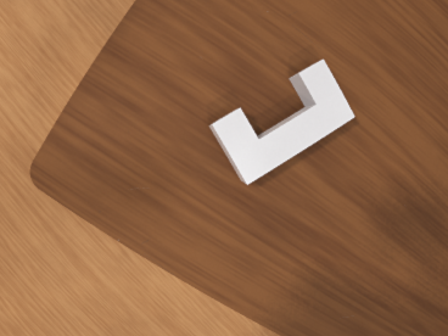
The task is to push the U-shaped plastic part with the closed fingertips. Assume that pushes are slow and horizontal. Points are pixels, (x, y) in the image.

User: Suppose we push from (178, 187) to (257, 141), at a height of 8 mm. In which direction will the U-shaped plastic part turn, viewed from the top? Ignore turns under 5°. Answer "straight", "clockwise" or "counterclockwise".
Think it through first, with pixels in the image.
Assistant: In the image, it goes mostly right.
The center of mass is at (285, 125).
The push's line passes through the center of mass.
Pushing right, through the center of mass, slides it with almost no turn.
Answer: straight
